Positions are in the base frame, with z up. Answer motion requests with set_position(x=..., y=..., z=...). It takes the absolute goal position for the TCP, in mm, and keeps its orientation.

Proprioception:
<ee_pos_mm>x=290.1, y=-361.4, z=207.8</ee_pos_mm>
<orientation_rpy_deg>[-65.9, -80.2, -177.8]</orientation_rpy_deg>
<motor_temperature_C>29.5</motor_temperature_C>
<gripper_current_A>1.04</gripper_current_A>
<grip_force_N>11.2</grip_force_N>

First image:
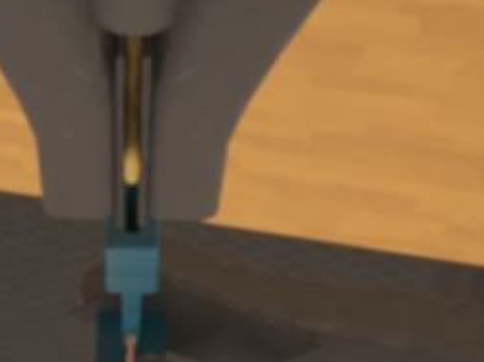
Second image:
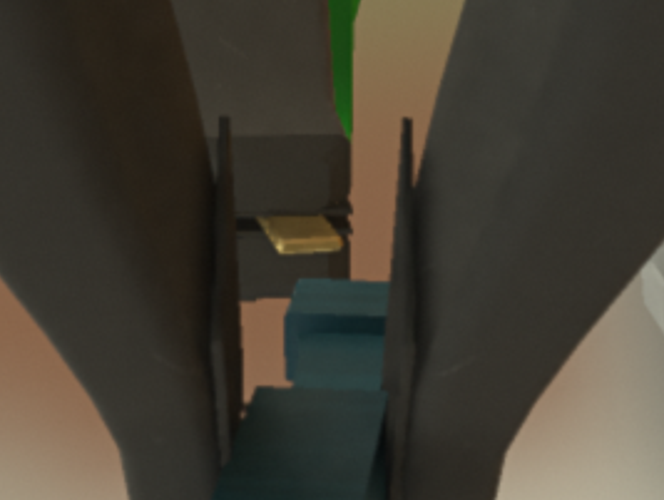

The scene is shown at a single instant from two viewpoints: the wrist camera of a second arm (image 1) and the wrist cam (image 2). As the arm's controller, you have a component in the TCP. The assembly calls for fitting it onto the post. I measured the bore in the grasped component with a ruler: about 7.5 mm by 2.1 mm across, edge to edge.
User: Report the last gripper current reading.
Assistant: 1.04 A
